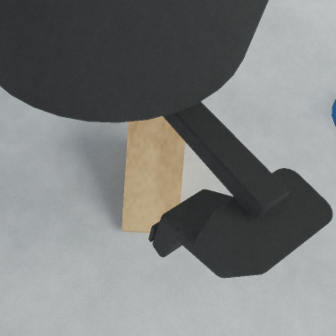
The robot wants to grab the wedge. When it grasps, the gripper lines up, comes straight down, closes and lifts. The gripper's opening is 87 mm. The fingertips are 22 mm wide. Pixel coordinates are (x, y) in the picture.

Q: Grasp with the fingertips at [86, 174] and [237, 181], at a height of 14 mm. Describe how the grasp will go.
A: It's held firmly, and lifts cleanly.
